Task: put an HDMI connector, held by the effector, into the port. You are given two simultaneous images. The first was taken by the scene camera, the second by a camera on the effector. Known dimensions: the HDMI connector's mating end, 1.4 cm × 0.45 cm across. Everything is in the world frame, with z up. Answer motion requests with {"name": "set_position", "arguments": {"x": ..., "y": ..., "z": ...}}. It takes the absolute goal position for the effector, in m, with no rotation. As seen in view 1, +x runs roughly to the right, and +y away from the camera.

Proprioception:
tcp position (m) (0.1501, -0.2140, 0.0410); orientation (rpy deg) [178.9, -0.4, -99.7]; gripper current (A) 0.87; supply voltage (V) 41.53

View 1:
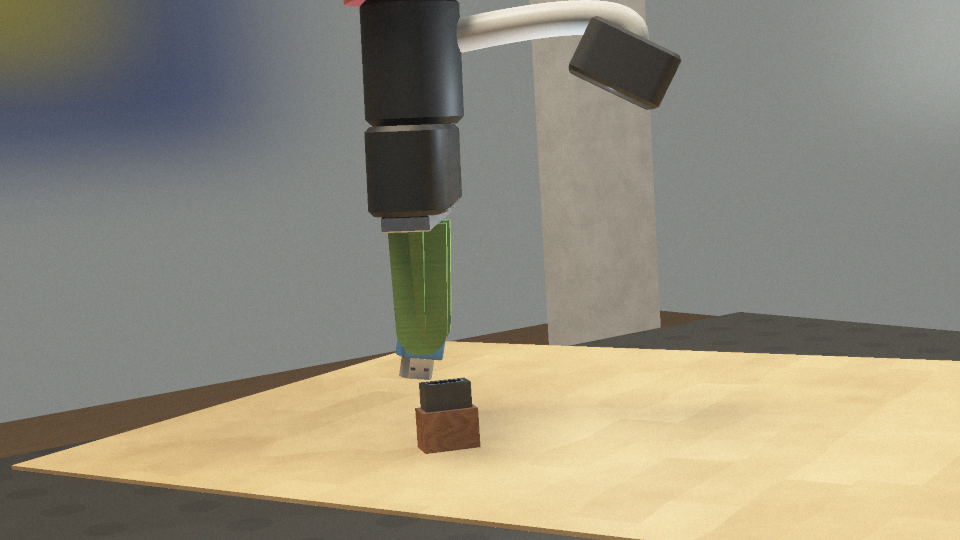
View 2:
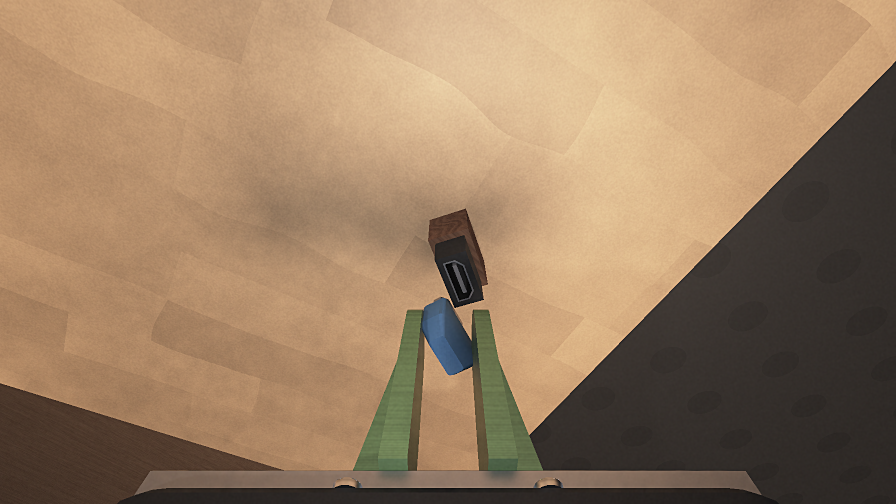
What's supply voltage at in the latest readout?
41.53 V
